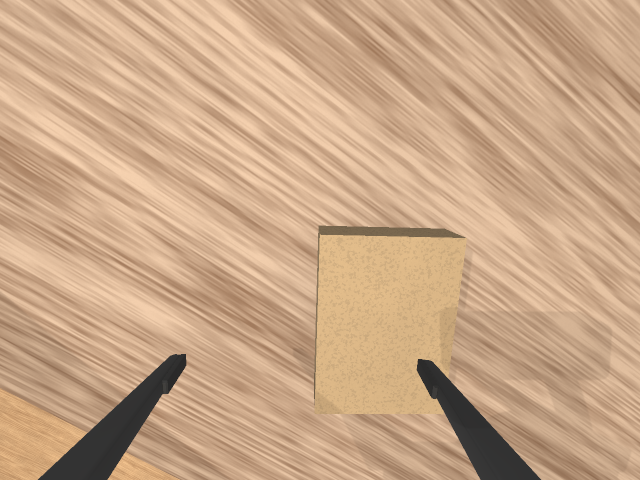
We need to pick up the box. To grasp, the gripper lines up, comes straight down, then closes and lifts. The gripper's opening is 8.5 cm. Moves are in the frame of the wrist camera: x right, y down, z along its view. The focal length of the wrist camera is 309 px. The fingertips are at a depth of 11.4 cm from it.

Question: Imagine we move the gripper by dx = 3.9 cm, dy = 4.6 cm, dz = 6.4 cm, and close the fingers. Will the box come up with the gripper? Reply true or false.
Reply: true

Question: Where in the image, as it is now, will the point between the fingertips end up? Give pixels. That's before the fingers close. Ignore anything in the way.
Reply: [376, 397]

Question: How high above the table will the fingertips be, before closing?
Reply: 1.5 cm

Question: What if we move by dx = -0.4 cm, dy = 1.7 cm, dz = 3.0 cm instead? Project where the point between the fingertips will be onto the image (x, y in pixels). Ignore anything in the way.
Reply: [298, 372]

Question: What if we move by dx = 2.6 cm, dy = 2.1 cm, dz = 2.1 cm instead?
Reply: [364, 391]

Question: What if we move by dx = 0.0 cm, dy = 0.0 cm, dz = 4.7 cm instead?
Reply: [308, 326]

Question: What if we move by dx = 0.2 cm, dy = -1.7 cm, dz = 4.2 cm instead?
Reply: [312, 295]

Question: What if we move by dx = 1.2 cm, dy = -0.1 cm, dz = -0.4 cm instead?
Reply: [337, 365]

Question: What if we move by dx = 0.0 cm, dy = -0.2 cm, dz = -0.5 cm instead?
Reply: [302, 360]

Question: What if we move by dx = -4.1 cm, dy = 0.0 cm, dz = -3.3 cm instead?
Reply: [140, 410]

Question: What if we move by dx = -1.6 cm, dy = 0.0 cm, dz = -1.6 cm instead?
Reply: [251, 379]
